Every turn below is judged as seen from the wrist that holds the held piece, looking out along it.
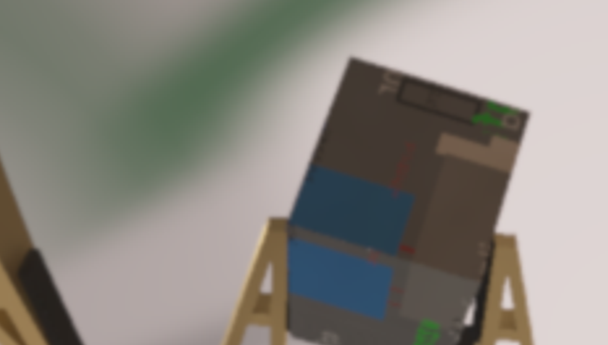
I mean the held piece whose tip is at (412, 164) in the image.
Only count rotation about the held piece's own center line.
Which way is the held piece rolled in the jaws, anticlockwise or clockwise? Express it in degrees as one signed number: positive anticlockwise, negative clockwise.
14
